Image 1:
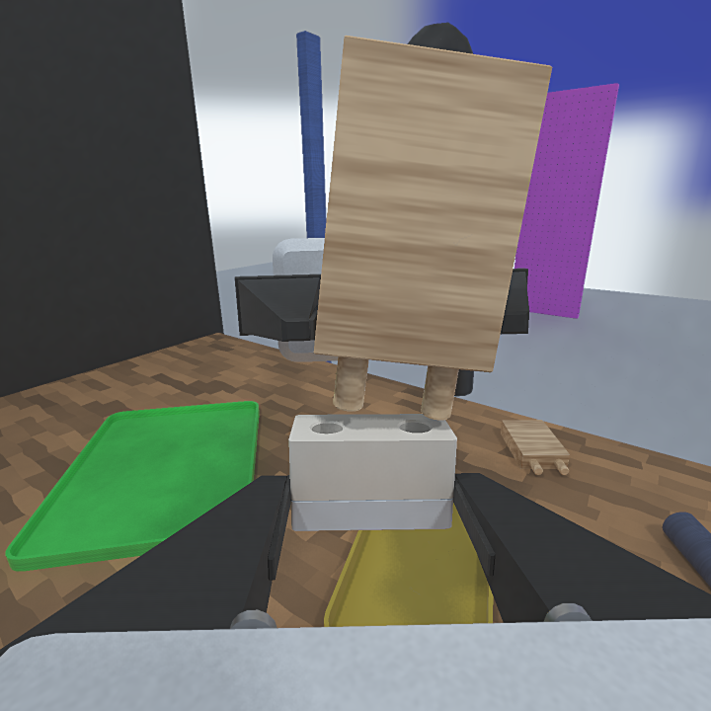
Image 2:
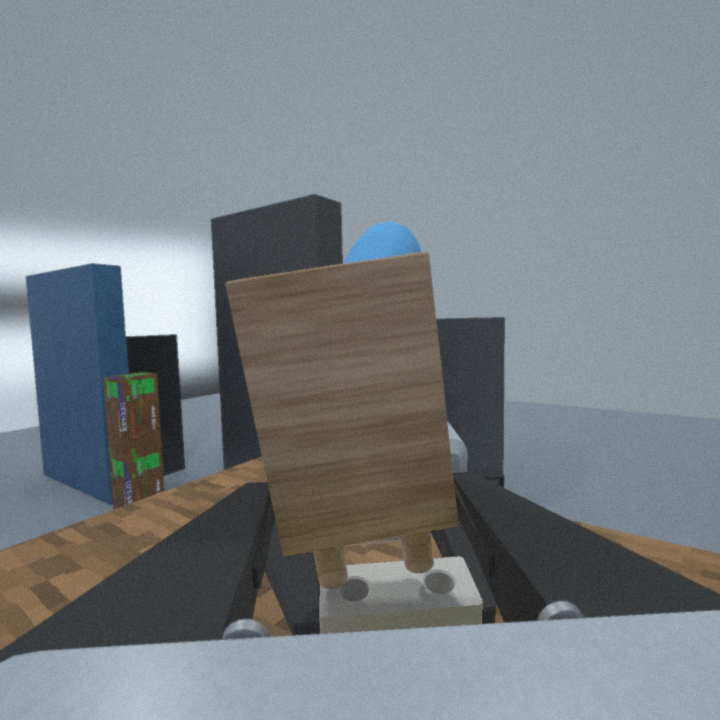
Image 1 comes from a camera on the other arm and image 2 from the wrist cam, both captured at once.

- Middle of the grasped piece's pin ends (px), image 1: [391, 411]
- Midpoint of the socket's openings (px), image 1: [371, 426]
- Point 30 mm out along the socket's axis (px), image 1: [372, 308]
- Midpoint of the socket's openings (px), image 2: [396, 584]
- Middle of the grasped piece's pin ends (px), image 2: [376, 572]
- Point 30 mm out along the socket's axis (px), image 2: [394, 479]
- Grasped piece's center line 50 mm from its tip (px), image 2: [347, 387]
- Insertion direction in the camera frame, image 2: [0.04, 0.97, 0.23]
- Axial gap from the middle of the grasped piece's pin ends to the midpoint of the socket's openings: 4 mm
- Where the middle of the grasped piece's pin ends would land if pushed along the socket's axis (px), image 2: [377, 586]
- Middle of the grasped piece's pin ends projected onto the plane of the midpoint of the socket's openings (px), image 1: [391, 426]
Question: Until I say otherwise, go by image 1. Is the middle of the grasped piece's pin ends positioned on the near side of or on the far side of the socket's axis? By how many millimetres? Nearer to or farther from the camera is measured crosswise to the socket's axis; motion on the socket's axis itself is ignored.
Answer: 0 mm
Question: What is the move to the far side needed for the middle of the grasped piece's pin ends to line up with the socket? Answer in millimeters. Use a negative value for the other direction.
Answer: 0
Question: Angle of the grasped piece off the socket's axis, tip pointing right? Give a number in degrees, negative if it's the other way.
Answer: -6.4
